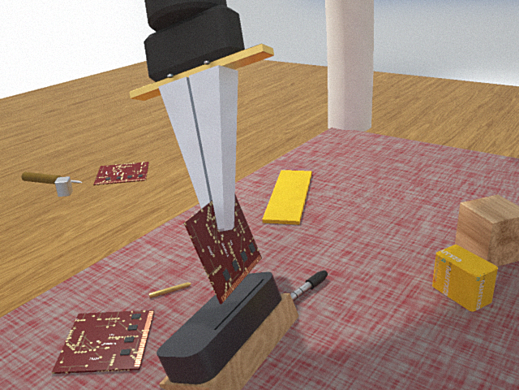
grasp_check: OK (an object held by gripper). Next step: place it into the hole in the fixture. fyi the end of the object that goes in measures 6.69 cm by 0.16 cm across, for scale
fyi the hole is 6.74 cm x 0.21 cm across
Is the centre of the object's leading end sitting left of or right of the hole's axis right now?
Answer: right

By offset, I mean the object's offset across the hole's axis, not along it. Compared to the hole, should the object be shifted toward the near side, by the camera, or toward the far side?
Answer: Toward the near side, 7.2 mm.

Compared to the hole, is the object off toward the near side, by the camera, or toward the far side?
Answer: Toward the far side, 7.2 mm.

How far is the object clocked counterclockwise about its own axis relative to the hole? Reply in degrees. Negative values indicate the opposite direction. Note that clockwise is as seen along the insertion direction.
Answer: 6
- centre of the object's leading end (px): (242, 279)
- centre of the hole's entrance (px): (240, 302)
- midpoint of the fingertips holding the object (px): (221, 231)
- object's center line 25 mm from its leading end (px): (229, 250)
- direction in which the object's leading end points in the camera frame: [0.37, 0.90, 0.22]

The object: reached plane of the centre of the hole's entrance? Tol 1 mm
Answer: no
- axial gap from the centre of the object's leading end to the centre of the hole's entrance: 13.0 mm
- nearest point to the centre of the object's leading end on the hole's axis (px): (234, 287)
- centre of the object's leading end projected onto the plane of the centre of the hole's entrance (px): (248, 294)
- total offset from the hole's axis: 10.5 mm
